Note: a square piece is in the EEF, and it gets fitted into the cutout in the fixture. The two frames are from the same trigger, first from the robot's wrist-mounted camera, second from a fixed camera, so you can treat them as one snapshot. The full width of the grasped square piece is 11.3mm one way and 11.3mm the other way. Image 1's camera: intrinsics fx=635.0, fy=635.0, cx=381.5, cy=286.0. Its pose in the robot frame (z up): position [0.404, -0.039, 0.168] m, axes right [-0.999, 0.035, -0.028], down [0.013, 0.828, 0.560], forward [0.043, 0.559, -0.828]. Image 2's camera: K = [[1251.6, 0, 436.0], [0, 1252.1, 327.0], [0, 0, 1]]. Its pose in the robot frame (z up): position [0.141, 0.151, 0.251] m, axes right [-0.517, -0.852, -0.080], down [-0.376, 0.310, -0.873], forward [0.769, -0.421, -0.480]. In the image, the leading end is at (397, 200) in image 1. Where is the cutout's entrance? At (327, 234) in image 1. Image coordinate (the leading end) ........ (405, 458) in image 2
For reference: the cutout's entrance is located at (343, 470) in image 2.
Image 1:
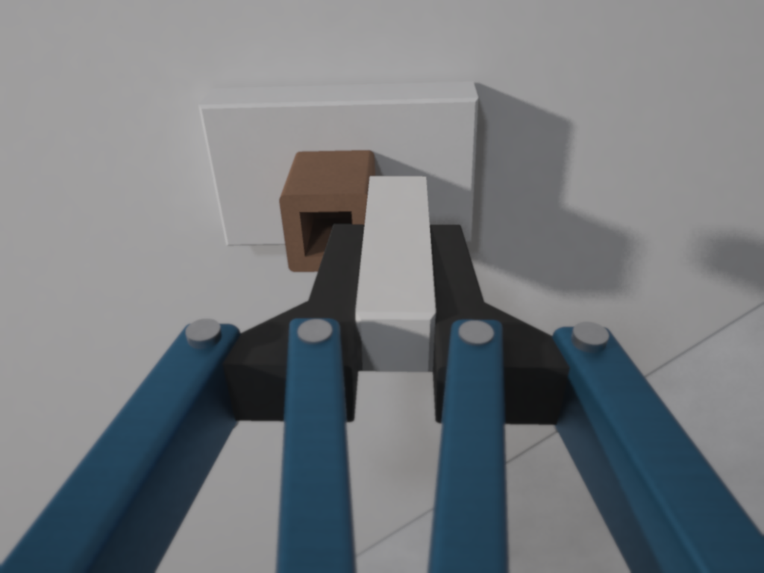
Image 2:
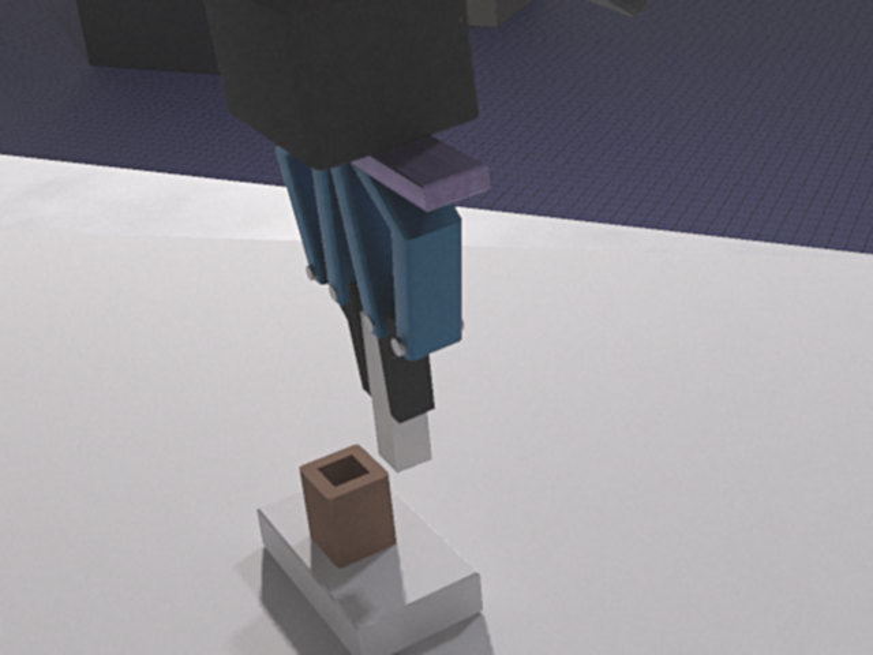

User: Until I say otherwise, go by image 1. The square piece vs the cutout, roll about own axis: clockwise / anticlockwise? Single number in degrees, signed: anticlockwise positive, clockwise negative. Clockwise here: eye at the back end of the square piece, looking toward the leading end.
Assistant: -1
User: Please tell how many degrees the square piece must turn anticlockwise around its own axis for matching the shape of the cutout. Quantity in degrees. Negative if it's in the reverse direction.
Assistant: 1
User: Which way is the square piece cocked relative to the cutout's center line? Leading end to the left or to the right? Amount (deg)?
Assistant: 0 degrees
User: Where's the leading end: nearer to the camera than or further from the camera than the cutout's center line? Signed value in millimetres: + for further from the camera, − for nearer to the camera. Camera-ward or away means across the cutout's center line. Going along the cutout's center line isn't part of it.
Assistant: -14.8
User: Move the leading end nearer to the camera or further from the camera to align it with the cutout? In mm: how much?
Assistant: further, 14.8 mm
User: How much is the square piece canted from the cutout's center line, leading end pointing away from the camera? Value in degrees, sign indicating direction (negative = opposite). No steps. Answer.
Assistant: 0
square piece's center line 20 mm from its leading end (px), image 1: (397, 249)
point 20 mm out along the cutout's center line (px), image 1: (318, 282)
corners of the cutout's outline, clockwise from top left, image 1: (299, 212), (351, 211), (354, 256), (304, 256)
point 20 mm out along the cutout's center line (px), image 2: (335, 413)
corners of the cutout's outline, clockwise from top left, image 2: (316, 468), (351, 454), (370, 472), (334, 487)
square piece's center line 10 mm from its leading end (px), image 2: (402, 429)
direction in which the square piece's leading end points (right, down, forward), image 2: [0.08, 0.87, 0.48]
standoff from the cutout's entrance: 8.0 mm
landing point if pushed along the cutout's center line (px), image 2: (407, 481)
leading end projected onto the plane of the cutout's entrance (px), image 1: (398, 183)
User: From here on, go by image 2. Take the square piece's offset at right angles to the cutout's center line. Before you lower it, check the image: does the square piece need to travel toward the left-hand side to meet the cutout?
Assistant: Yes
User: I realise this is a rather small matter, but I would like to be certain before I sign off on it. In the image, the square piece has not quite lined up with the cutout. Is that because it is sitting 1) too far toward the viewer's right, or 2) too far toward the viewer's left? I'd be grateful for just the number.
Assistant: 1
